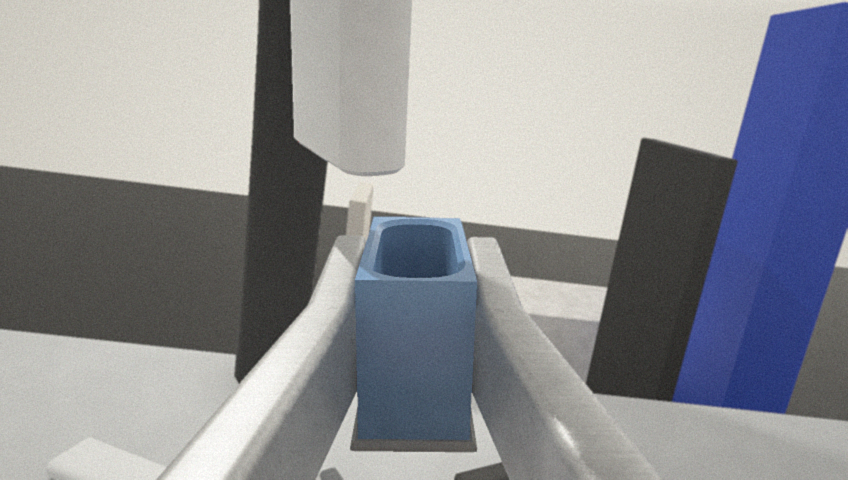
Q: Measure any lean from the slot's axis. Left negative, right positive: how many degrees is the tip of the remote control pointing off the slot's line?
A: -2°

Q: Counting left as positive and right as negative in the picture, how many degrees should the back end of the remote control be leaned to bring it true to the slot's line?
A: 2°

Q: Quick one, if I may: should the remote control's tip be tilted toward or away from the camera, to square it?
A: Toward

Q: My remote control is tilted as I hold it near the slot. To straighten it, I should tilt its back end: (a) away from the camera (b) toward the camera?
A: a

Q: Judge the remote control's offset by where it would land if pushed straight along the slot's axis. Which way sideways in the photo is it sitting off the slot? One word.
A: left

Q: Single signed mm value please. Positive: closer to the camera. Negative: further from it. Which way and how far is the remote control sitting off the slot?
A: -2.2

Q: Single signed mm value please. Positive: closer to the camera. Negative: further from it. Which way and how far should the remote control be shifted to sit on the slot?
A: 2.2
